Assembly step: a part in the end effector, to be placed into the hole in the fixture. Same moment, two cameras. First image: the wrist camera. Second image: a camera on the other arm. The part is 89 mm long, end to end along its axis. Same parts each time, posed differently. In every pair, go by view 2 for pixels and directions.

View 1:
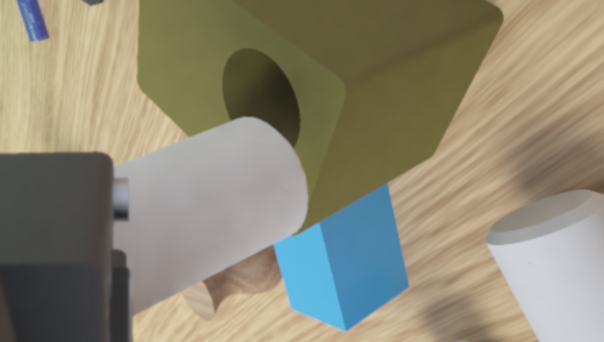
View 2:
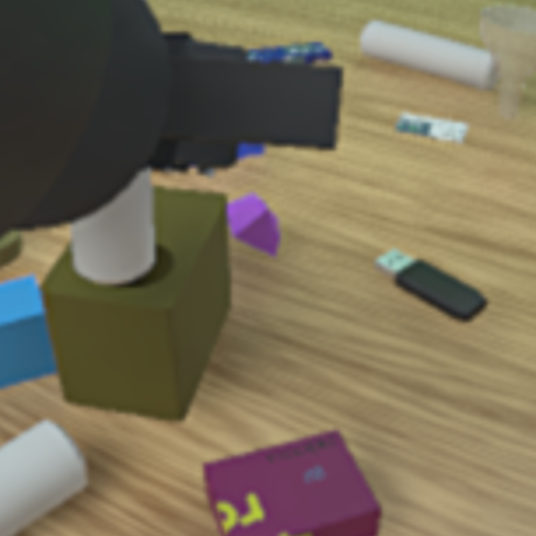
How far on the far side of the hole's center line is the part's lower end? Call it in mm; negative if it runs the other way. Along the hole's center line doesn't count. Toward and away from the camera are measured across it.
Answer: -16.8
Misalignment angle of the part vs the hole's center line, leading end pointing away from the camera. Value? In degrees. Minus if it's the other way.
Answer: -0.5
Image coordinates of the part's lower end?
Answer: [114, 263]
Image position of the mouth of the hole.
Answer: [135, 264]
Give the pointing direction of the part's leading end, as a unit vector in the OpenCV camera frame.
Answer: [-0.10, 0.78, 0.62]

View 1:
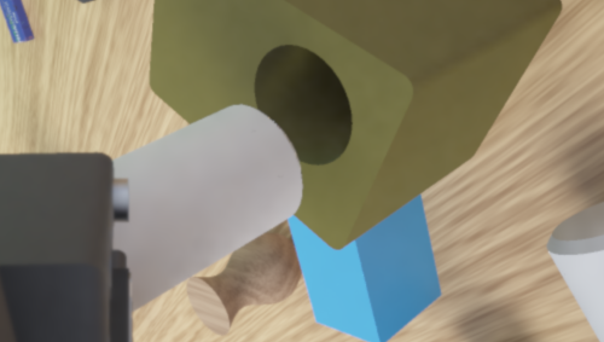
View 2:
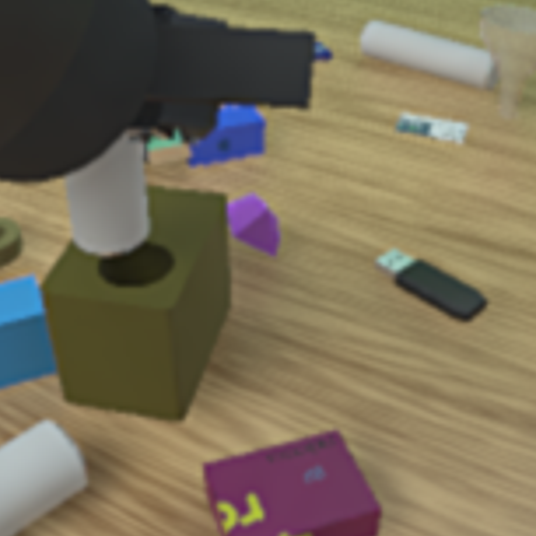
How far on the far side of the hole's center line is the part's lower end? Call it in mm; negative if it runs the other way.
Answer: -0.3
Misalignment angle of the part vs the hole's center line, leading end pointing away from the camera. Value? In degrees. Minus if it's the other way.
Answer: -0.8
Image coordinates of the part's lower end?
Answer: [111, 236]
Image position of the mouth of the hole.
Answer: [135, 264]
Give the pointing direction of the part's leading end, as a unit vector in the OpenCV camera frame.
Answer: [-0.06, 0.78, 0.62]

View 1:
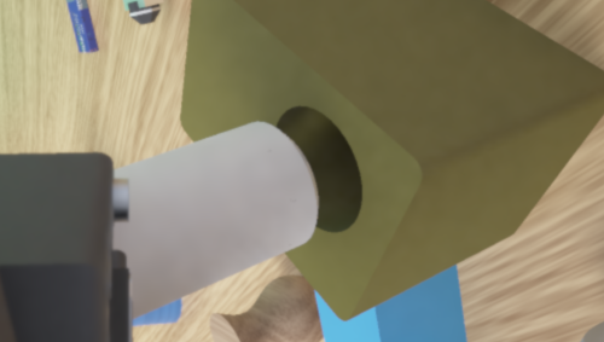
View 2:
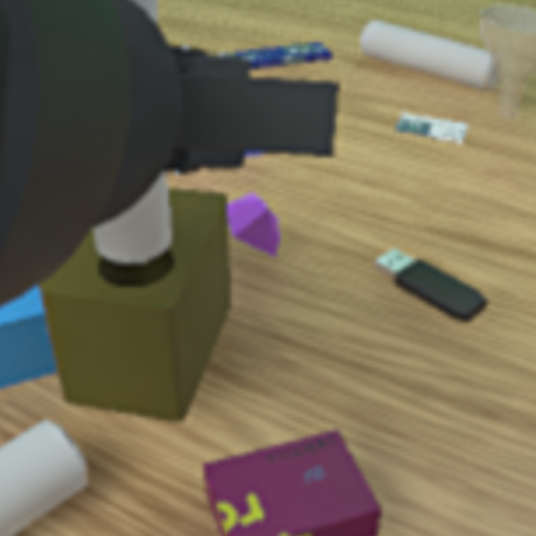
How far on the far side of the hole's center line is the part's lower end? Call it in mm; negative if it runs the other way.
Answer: 0.2
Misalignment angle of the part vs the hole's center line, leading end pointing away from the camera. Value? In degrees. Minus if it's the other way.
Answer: 0.0
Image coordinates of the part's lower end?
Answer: [134, 244]
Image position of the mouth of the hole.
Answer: [135, 264]
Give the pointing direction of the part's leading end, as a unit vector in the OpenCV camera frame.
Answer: [-0.06, 0.77, 0.64]

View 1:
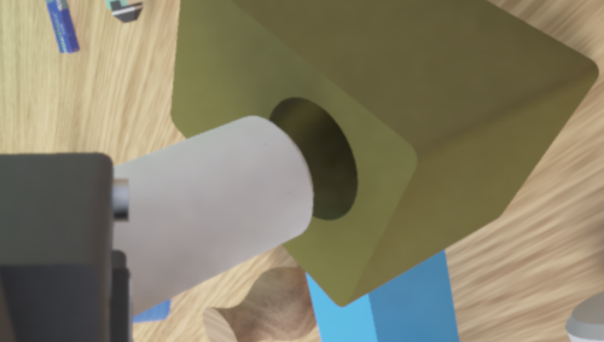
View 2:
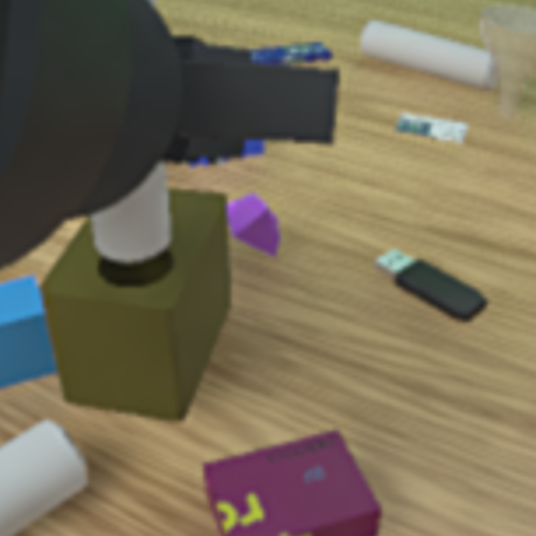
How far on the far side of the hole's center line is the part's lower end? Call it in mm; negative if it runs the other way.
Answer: 0.0
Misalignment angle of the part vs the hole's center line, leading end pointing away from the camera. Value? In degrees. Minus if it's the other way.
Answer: 0.0
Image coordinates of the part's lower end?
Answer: [133, 243]
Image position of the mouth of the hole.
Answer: [135, 264]
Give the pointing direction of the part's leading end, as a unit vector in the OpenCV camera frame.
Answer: [-0.06, 0.77, 0.64]
